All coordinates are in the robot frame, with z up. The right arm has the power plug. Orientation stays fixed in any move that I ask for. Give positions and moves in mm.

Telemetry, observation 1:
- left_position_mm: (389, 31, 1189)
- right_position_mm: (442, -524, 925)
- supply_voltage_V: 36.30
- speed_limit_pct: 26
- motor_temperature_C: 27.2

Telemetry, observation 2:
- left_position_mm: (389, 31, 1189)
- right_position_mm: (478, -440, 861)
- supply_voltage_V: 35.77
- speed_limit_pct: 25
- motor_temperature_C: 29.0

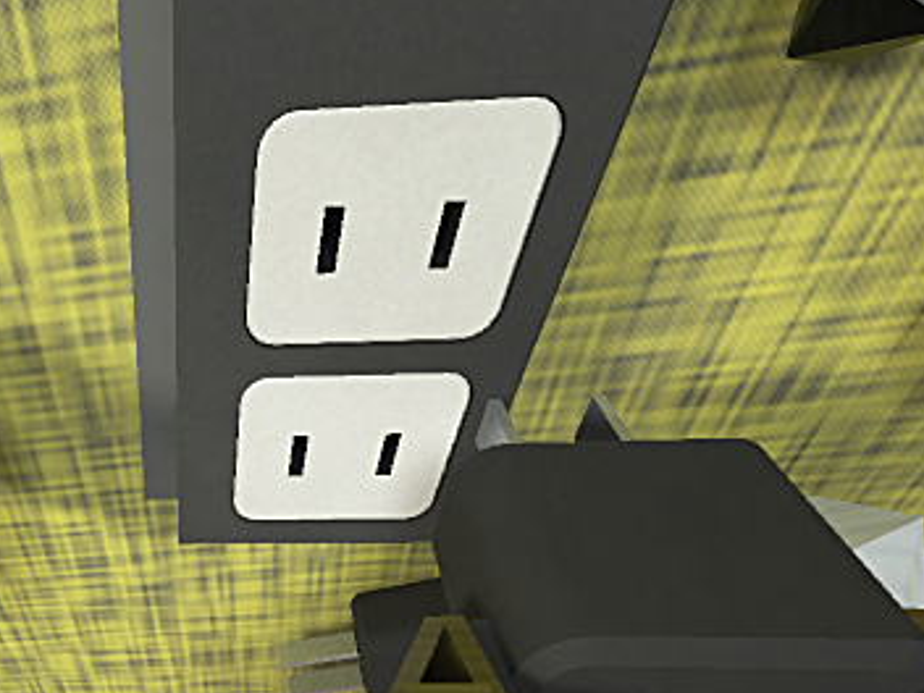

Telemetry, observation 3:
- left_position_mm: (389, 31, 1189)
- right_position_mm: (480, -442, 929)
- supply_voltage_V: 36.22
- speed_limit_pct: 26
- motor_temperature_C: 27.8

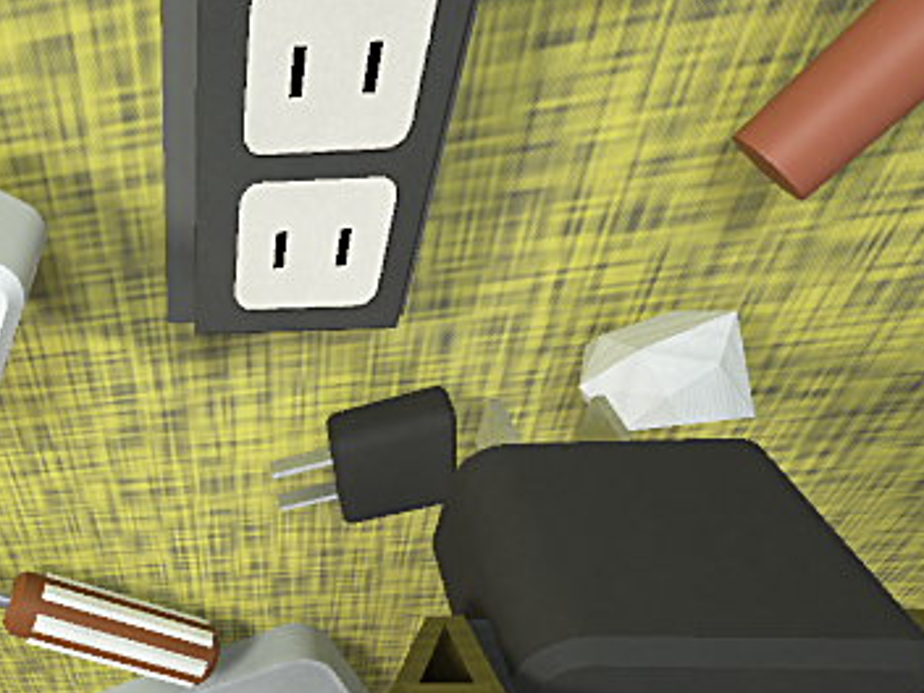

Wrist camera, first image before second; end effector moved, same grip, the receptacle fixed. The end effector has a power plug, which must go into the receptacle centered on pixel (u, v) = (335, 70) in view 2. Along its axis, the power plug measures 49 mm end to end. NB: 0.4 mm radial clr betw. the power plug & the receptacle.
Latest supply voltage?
36.22 V
